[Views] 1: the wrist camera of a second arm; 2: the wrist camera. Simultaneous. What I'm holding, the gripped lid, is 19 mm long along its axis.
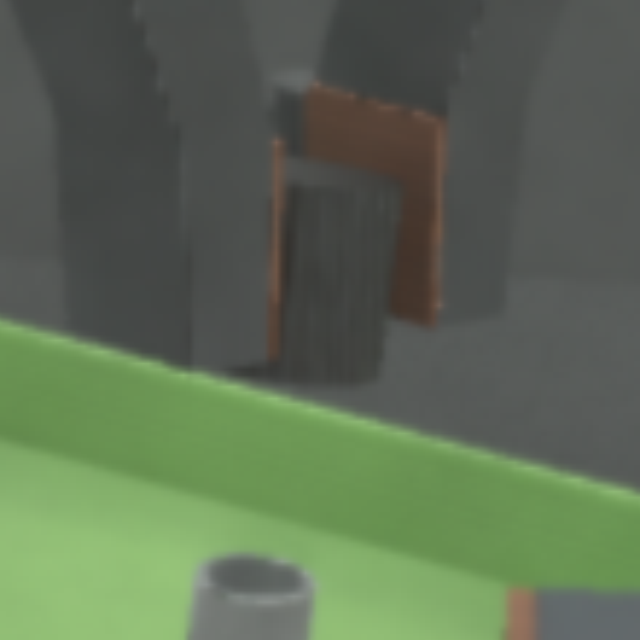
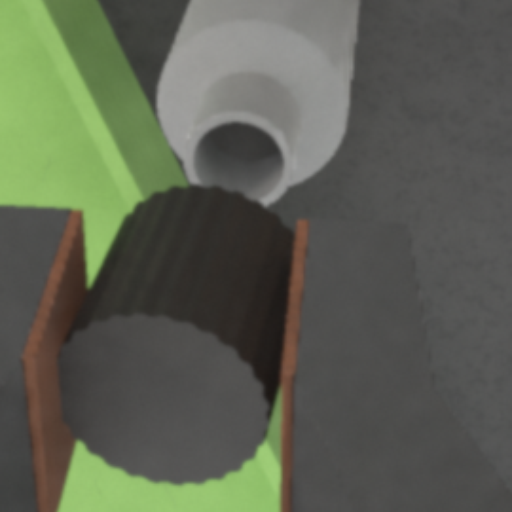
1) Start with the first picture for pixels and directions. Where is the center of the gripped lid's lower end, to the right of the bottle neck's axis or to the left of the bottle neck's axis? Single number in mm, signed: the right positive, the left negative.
+0.4

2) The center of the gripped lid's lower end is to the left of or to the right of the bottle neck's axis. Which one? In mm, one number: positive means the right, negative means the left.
+0.4

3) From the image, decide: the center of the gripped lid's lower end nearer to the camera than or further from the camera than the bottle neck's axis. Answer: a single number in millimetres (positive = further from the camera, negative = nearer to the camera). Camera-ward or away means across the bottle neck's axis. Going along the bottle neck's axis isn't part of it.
-0.1

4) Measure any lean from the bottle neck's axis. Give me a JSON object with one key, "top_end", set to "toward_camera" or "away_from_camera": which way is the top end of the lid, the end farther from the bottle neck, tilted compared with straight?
{"top_end": "away_from_camera"}

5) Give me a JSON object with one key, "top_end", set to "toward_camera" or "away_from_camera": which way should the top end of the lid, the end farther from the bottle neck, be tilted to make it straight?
{"top_end": "toward_camera"}
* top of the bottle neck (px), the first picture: (255, 576)
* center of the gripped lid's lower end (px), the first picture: (283, 365)
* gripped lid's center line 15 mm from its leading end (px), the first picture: (301, 214)
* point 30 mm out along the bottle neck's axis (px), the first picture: (287, 293)
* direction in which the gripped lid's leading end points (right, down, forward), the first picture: [-0.12, 0.98, 0.16]
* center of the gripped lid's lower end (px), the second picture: (210, 266)
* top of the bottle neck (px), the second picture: (238, 162)
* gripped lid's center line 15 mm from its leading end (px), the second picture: (171, 370)
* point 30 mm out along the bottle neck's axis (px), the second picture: (202, 312)
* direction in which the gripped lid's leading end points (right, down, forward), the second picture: [0.17, -0.50, 0.85]
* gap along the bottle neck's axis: 22.6 mm
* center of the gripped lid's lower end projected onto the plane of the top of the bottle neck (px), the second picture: (237, 160)
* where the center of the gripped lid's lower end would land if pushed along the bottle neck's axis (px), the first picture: (259, 577)
